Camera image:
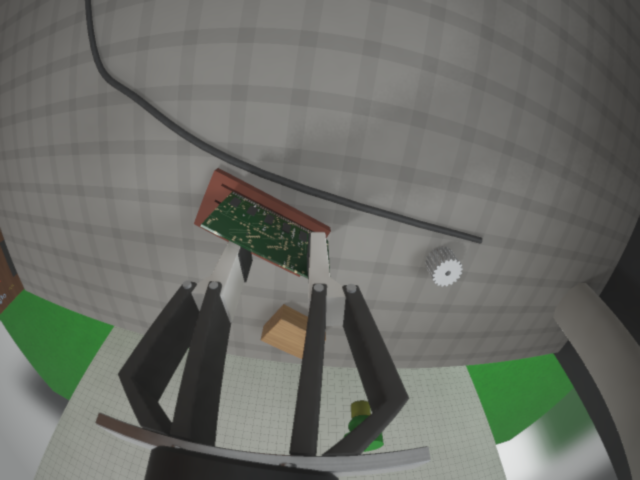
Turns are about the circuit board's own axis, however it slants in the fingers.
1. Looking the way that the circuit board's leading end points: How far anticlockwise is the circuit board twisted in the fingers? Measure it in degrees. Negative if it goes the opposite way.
-30
